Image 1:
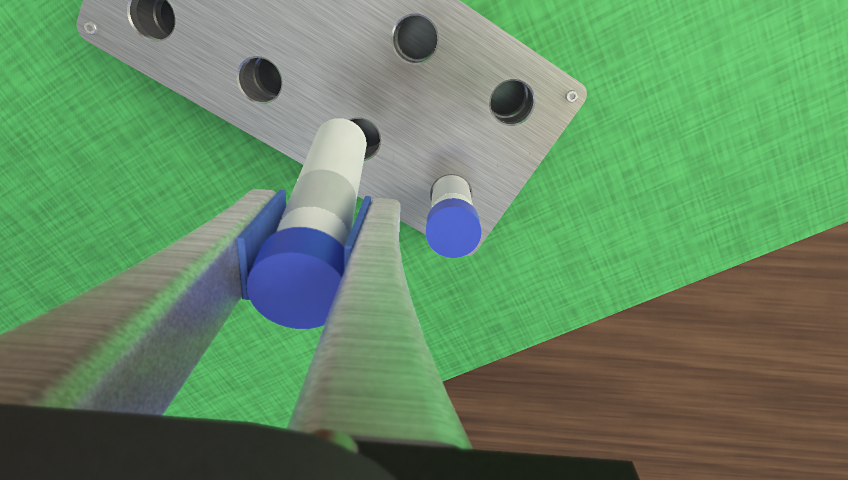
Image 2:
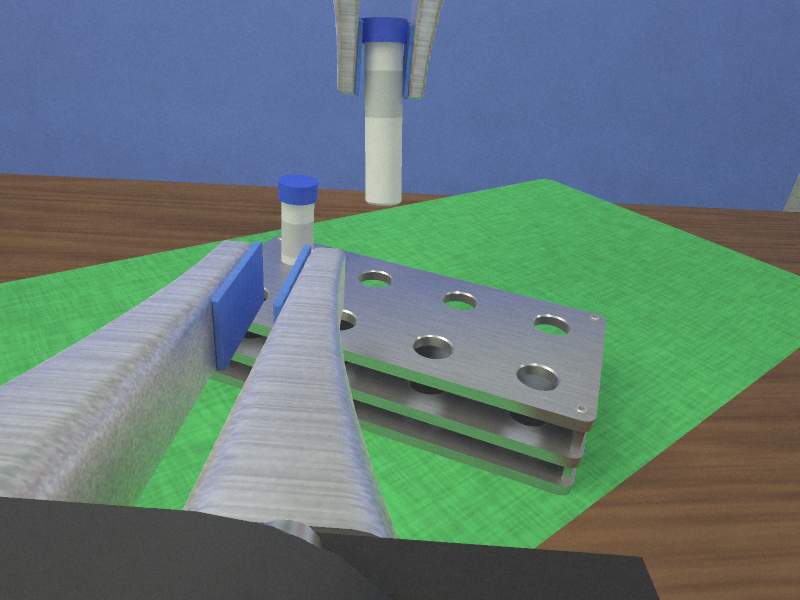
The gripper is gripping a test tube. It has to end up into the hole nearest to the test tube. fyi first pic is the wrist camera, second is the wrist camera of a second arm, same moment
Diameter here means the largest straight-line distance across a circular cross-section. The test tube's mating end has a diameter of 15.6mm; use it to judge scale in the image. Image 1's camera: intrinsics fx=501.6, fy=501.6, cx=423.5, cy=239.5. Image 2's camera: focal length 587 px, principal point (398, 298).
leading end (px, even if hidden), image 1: (341, 141)
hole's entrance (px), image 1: (359, 139)
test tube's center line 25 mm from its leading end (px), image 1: (330, 178)
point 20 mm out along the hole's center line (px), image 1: (350, 152)
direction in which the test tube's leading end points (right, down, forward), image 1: [-0.02, -0.56, 0.83]
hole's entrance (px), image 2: (375, 278)
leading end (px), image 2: (383, 202)
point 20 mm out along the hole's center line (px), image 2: (378, 240)
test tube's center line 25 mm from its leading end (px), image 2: (383, 143)
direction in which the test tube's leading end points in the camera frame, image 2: [-0.01, 0.94, 0.34]
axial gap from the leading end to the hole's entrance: 42.4 mm
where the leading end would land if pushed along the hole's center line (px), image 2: (375, 287)
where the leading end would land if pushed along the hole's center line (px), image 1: (361, 117)
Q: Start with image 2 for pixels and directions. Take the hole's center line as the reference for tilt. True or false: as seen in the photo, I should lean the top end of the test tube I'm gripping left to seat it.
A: False
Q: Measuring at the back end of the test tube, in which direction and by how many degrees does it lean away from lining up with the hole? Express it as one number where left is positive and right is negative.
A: +5°
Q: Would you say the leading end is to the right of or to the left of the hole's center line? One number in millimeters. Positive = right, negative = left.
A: +0.5
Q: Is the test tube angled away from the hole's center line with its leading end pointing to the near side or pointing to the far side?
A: near side
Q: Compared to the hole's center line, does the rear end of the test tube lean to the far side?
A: yes
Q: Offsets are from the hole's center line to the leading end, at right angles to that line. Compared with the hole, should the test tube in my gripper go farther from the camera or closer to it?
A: It should go farther from the camera.
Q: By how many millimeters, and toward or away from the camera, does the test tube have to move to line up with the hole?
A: 8.8 mm away from the camera.
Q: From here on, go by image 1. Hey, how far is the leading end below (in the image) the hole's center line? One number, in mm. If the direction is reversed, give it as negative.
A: -8.8
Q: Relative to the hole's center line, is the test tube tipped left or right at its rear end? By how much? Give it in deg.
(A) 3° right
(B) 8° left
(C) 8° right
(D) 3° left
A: A
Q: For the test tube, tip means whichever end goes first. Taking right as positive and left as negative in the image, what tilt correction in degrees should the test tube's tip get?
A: 3°
